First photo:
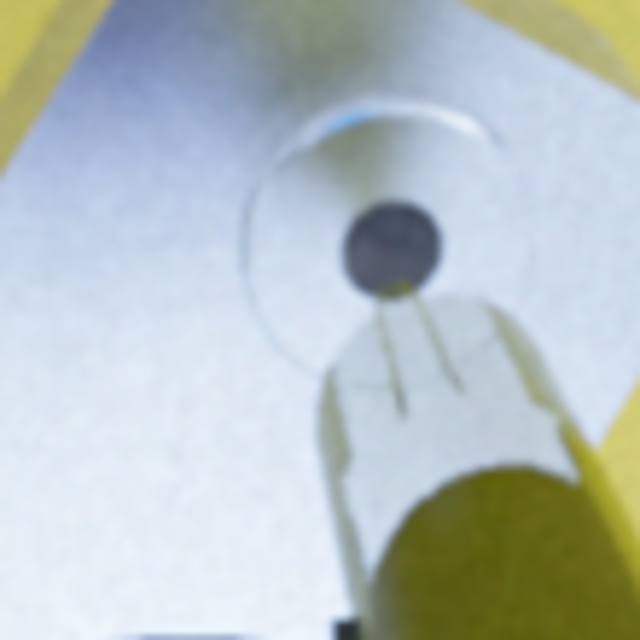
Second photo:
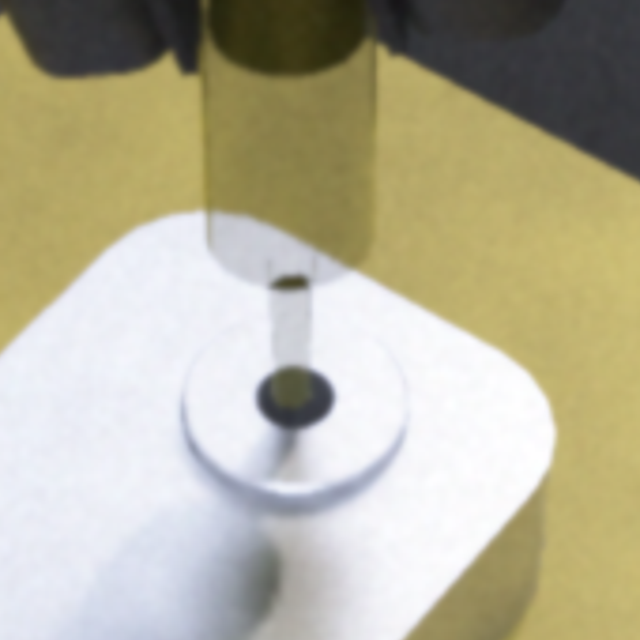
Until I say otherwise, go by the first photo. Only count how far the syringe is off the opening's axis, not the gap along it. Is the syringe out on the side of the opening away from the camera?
Yes
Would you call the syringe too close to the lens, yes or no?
No
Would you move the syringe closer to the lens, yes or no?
Yes
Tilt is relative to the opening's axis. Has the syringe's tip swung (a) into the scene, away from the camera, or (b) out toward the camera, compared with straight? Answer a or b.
a
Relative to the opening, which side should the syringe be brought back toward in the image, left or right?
Right
